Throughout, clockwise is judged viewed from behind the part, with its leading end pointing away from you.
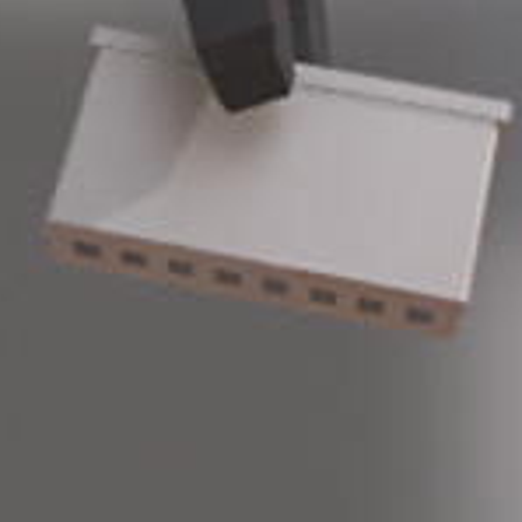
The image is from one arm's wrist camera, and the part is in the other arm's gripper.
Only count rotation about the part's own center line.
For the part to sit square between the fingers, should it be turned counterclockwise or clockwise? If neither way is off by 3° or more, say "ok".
Clockwise
